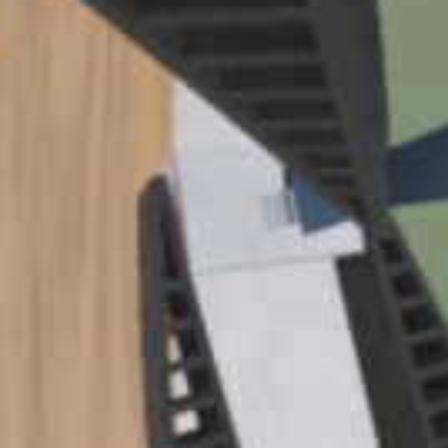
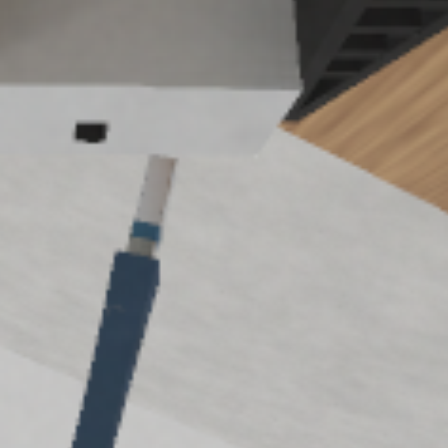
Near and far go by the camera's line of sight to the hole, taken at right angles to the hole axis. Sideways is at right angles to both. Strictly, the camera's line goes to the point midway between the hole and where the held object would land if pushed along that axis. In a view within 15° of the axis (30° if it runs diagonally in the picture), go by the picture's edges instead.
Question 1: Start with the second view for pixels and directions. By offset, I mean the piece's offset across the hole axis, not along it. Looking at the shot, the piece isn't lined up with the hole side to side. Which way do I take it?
Left
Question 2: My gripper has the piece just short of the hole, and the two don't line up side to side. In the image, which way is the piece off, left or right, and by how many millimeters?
Right, 7.9 mm
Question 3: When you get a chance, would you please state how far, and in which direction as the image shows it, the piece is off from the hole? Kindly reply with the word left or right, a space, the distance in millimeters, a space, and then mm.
right 7.9 mm
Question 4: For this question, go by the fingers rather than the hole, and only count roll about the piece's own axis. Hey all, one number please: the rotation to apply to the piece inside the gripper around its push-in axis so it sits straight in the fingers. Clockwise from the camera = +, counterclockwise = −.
19°
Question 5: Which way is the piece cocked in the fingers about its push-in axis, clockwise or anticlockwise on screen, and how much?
anticlockwise, 19°
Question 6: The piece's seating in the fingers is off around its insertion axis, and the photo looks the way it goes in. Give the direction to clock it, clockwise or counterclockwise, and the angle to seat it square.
clockwise, 19°
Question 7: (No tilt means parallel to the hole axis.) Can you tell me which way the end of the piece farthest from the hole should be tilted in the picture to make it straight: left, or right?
Right
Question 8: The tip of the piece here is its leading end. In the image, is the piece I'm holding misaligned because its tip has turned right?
Yes
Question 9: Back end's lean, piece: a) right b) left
b
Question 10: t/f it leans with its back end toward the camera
true
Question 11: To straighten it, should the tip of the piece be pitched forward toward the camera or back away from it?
The tip should be pitched forward toward the camera.
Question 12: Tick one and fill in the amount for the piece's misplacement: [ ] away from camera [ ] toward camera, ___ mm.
Toward camera, 4.9 mm
